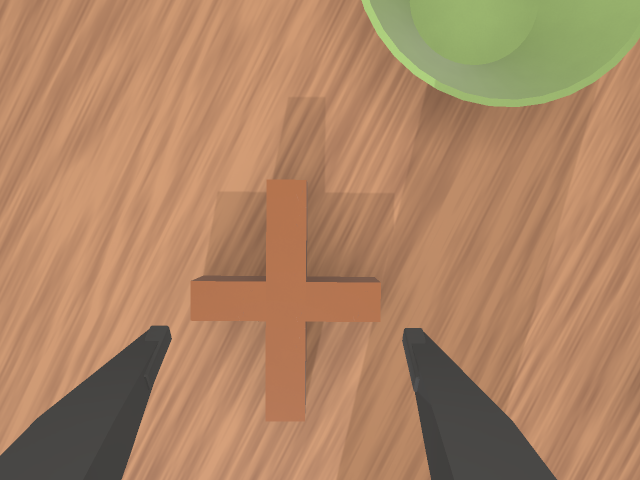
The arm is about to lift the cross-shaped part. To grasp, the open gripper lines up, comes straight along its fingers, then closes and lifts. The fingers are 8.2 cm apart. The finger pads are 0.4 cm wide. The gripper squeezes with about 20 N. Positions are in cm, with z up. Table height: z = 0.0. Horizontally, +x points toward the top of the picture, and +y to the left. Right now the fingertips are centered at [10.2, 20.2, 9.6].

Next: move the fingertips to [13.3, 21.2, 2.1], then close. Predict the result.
It's held firmly, and lifts cleanly.

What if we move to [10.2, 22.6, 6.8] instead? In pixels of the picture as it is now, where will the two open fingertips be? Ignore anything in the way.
[136, 315] and [332, 317]

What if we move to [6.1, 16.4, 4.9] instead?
[287, 393] and [462, 394]

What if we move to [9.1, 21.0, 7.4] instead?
[170, 345] and [372, 347]

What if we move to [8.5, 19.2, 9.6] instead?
[200, 379] and [430, 381]
